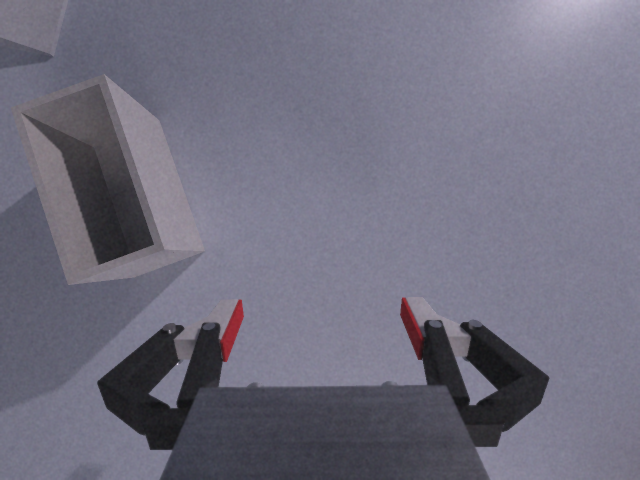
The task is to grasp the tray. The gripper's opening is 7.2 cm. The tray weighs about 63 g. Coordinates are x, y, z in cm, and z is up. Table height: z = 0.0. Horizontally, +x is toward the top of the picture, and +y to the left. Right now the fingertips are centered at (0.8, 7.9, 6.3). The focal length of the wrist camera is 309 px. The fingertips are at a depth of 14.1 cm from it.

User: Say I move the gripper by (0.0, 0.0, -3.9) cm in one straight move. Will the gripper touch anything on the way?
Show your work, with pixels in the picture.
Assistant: Path of the gripper's tip: (321, 307) to (321, 296)
Height above the table: 6.3 cm to 2.4 cm
Nothing is in the way.
Answer: No

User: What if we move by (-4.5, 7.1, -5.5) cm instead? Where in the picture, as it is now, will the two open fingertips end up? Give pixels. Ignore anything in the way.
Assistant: (151, 365) and (266, 364)
